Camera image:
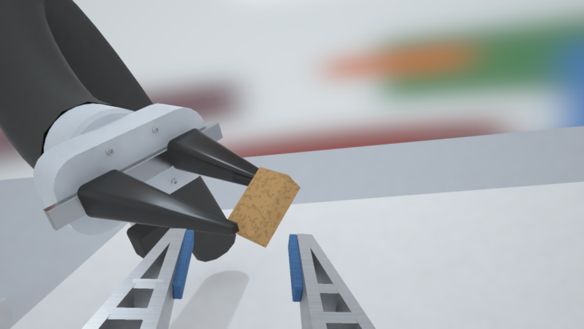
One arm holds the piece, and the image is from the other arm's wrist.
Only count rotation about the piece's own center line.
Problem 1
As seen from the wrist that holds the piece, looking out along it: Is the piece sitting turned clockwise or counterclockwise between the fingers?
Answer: clockwise
